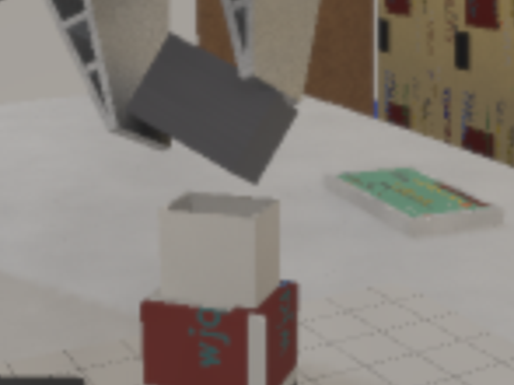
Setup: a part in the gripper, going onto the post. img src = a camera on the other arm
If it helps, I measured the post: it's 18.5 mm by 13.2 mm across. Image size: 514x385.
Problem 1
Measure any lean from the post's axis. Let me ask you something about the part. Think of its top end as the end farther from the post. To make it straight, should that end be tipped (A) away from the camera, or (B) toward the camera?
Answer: B

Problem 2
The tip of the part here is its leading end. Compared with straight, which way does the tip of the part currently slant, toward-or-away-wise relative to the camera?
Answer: Toward the camera

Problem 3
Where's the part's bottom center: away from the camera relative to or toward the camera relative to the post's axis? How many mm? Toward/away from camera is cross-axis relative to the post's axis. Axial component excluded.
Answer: Unclear from this view: somewhere between 1.0 mm away and 11.0 mm away. A closer look or another angle would help.

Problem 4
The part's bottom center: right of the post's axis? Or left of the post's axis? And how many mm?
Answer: Left, 4.7 mm

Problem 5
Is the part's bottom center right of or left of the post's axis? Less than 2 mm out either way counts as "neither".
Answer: Left

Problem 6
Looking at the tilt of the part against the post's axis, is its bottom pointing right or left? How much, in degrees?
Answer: Left, 32 degrees

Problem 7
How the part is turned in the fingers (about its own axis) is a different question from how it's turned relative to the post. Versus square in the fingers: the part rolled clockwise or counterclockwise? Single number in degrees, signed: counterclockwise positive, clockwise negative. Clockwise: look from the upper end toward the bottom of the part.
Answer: +21
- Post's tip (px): (219, 204)
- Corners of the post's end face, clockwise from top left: (157, 209), (187, 191), (279, 199), (255, 218)
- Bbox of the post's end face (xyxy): [157, 191, 279, 218]
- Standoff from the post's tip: 9.1 mm
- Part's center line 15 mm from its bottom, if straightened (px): (188, 68)
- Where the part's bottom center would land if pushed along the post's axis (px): (193, 196)
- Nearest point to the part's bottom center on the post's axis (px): (218, 155)
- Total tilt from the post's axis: 34 degrees
